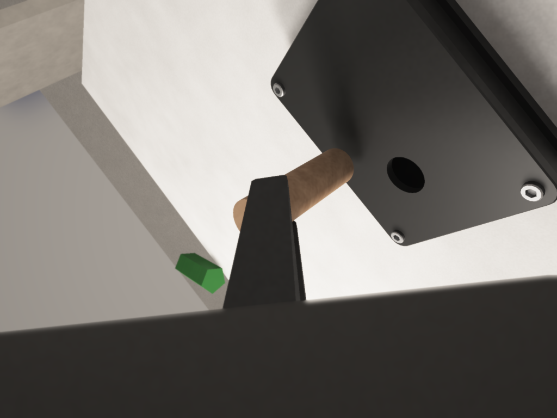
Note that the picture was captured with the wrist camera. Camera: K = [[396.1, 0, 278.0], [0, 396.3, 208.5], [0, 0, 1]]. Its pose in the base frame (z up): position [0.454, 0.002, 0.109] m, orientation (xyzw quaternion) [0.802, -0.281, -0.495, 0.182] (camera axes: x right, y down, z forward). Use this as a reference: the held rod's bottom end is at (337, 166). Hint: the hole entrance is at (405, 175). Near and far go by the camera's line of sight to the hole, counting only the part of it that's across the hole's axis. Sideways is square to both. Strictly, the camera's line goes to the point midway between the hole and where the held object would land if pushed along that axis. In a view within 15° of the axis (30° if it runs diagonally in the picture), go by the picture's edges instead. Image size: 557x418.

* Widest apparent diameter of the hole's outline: 43 px
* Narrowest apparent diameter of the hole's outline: 30 px
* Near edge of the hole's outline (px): (417, 165)
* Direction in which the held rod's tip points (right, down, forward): [0.60, -0.40, 0.69]
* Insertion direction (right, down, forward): [0.69, -0.57, 0.44]
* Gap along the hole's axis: 7.2 mm
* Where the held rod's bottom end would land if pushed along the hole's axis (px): (349, 155)
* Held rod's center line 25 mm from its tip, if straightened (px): (289, 205)
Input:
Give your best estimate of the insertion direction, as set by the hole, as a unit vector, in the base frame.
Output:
[0.00, 0.00, -1.00]
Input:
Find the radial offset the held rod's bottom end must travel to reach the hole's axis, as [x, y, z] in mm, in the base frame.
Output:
[16.1, -16.4, 0.0]
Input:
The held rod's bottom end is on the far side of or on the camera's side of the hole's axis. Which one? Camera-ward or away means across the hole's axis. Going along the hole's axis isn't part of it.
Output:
Far side
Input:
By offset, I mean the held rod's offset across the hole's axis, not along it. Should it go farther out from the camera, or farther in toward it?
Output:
Farther in toward the camera, 14.3 mm.
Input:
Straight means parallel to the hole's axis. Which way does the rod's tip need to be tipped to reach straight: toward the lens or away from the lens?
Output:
Toward the lens, by 17.9°.
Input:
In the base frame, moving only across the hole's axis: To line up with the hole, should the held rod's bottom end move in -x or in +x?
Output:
+x
